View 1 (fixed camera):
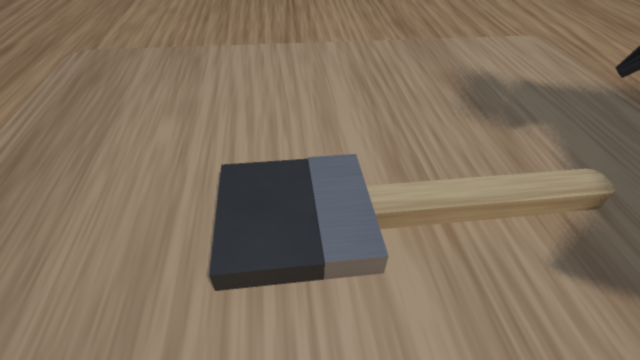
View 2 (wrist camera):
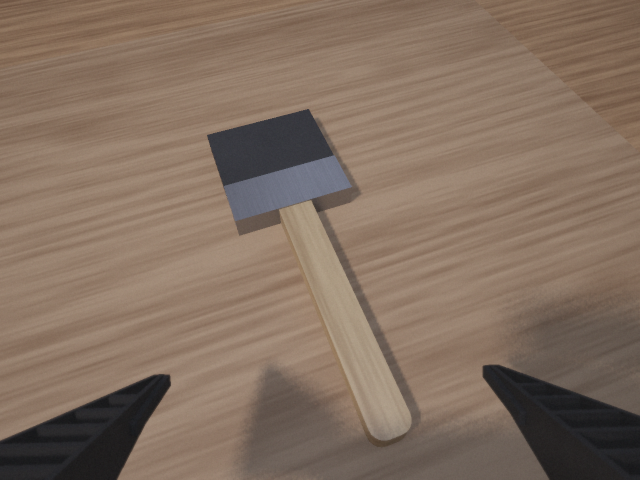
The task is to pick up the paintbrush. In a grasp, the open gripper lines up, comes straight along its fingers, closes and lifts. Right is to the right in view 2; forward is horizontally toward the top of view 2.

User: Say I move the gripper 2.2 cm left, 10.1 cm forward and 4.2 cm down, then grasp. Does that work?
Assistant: No

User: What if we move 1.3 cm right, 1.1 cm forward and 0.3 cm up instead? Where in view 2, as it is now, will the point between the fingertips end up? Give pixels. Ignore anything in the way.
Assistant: (364, 339)

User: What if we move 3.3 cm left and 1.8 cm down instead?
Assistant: (232, 393)

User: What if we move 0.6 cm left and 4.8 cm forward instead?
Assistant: (309, 251)
